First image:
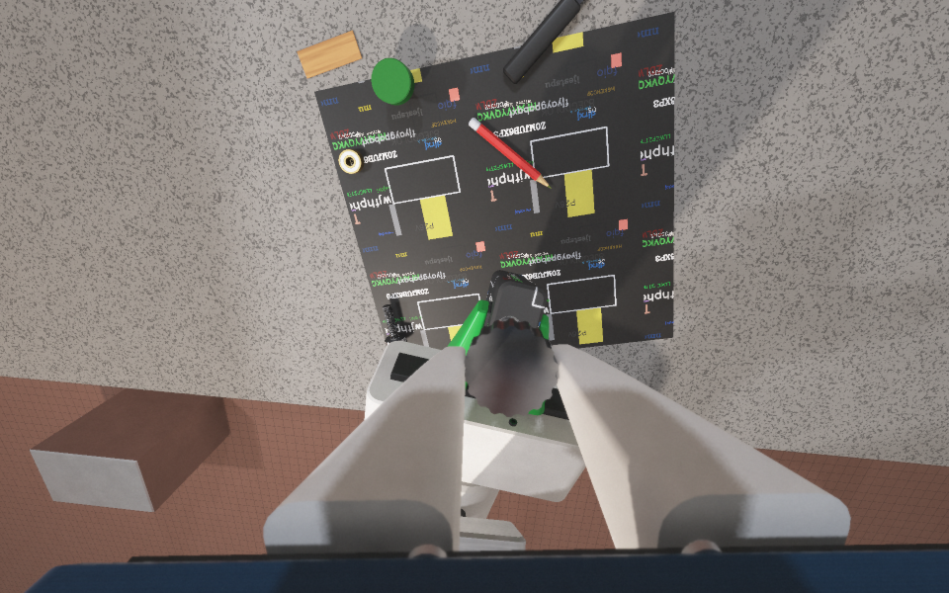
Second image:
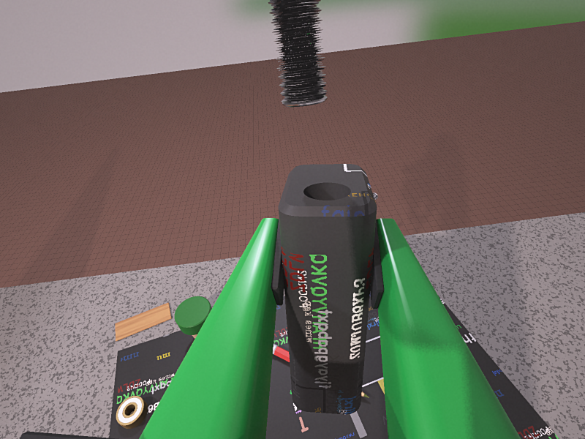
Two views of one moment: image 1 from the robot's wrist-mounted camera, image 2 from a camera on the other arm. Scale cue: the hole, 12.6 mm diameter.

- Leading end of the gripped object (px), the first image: (509, 328)
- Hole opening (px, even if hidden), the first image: (513, 333)
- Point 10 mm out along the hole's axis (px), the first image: (515, 338)
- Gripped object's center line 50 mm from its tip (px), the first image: (510, 364)
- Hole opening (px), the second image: (327, 190)
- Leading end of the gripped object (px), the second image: (304, 102)
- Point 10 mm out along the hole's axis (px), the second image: (327, 154)
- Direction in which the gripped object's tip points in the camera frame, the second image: [0.13, 0.87, 0.47]
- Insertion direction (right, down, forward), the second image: [0.05, 0.89, 0.46]
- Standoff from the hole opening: 21.8 mm
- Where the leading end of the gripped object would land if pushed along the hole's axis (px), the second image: (307, 182)
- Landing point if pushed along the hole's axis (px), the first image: (505, 318)
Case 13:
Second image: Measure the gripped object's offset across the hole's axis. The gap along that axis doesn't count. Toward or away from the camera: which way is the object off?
Away from the camera
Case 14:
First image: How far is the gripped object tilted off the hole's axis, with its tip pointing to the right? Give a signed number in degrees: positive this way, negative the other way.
+5
